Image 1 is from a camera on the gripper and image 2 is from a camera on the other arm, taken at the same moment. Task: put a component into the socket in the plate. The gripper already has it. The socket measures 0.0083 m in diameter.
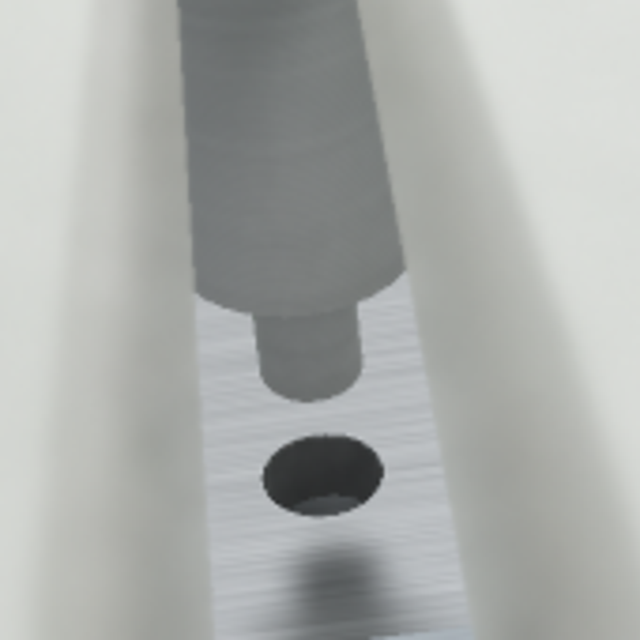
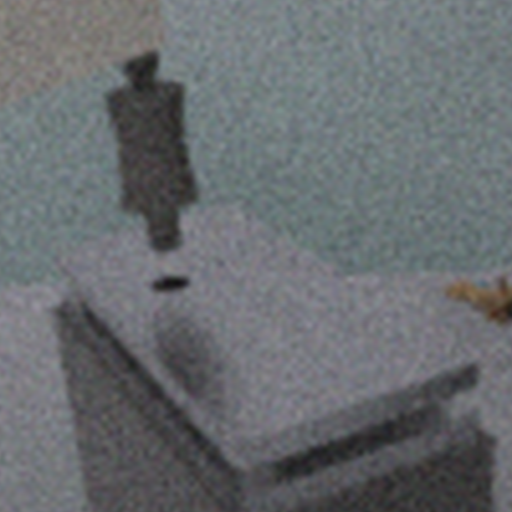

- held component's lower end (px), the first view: (311, 369)
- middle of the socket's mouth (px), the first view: (322, 474)
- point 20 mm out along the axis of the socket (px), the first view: (293, 233)
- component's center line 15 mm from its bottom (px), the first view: (289, 184)
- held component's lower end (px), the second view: (165, 246)
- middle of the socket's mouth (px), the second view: (170, 283)
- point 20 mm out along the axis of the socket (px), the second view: (159, 198)
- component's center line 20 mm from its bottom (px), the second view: (153, 158)
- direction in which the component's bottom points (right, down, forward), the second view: [0.14, 0.94, 0.31]
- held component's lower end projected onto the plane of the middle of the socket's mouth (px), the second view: (170, 284)
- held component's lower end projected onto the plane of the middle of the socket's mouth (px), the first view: (324, 474)

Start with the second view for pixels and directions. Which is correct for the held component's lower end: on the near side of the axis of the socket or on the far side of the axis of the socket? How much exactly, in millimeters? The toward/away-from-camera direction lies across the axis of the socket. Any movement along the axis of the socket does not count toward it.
0 mm

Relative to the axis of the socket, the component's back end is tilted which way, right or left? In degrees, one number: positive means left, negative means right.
0
